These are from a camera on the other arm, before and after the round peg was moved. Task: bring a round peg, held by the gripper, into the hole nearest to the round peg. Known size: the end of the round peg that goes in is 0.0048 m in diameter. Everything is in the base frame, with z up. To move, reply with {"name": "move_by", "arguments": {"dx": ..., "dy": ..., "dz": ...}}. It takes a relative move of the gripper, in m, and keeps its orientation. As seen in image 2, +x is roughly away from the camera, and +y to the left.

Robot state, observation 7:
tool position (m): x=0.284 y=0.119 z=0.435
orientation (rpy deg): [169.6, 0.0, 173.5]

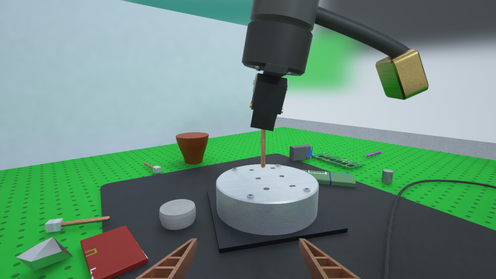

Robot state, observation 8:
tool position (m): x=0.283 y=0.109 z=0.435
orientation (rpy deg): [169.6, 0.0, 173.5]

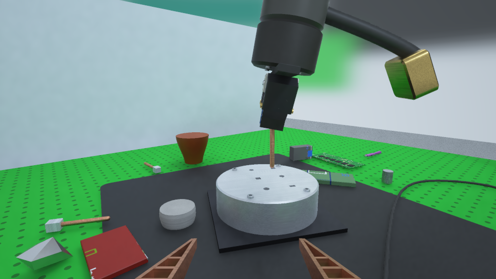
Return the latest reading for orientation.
[169.6, 0.0, 173.5]
